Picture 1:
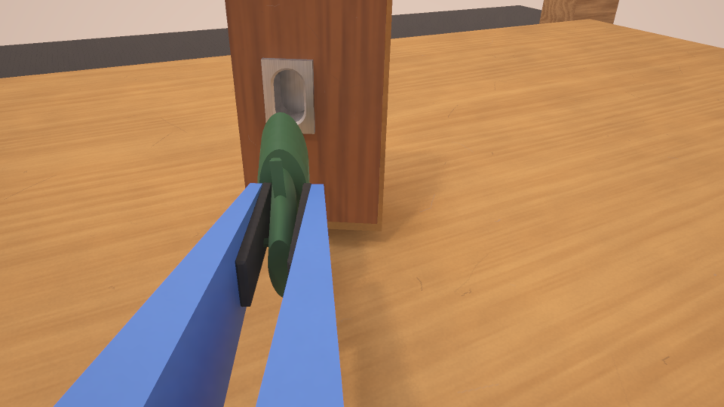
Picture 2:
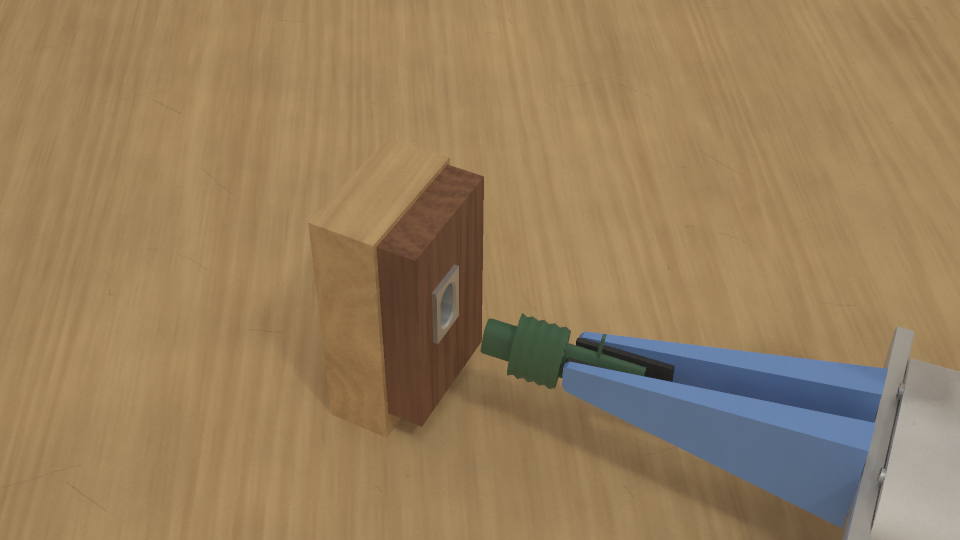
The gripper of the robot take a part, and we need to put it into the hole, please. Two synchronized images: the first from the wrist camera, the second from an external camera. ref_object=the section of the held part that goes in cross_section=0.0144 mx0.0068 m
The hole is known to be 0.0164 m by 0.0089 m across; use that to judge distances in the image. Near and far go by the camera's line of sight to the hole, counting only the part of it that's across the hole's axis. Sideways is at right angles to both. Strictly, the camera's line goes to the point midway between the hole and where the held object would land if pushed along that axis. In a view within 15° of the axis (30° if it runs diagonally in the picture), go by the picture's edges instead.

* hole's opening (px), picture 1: [288, 98]
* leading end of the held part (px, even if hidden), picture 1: [285, 141]
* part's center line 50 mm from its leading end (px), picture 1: [282, 264]
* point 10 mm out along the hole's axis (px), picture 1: [282, 109]
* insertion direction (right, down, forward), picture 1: [0.06, -0.50, 0.86]
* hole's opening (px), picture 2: [448, 305]
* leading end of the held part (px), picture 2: [484, 335]
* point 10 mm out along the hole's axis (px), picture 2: [476, 315]
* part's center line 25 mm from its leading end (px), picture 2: [559, 358]
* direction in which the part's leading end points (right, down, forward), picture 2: [-0.95, -0.30, 0.13]
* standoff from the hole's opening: 12.7 mm
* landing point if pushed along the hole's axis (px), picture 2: [450, 322]
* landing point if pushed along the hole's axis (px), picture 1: [293, 125]

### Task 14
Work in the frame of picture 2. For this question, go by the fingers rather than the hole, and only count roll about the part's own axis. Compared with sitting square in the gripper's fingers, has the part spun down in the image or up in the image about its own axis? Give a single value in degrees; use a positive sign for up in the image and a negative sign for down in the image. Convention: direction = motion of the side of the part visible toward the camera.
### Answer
-1.6

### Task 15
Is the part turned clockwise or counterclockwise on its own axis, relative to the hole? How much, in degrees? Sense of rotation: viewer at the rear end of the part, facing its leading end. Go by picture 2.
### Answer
counterclockwise, 1.7°

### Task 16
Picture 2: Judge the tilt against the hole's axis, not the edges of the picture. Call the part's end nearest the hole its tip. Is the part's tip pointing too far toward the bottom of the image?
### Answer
Yes

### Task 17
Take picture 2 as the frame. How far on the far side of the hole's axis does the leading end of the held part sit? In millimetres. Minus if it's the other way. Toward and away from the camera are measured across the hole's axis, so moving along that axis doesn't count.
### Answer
7.2

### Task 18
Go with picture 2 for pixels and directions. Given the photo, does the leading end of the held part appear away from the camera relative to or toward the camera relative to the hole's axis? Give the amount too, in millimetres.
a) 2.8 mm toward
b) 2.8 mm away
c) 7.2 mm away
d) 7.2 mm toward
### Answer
c

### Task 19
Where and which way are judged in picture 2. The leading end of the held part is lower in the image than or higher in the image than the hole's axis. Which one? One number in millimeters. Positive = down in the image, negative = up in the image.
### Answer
4.8

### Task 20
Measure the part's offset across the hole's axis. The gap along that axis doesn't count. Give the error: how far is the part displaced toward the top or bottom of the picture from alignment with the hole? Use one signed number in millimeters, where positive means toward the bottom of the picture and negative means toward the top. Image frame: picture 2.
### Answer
+4.8 mm

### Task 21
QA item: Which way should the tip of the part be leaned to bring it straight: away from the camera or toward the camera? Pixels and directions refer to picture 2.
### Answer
The tip should be leaned 11.4° away from the camera.
